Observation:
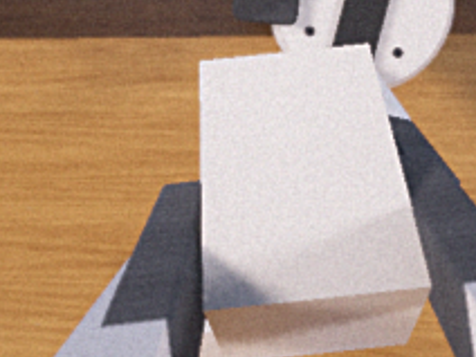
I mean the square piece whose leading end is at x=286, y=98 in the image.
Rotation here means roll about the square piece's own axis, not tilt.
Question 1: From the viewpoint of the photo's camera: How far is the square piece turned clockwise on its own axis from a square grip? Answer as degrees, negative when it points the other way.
3
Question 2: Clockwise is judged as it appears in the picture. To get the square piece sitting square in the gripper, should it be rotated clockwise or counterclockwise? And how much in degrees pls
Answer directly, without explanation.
Counterclockwise, 3°
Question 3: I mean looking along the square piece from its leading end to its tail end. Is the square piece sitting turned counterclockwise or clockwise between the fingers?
Counterclockwise
